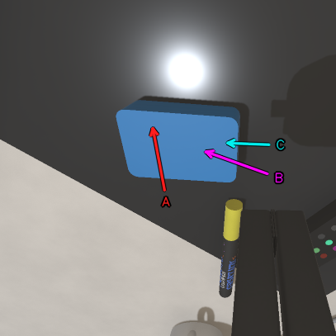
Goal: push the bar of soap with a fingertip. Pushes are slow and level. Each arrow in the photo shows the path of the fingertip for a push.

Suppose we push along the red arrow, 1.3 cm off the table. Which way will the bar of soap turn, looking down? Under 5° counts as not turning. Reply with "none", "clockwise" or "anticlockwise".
clockwise
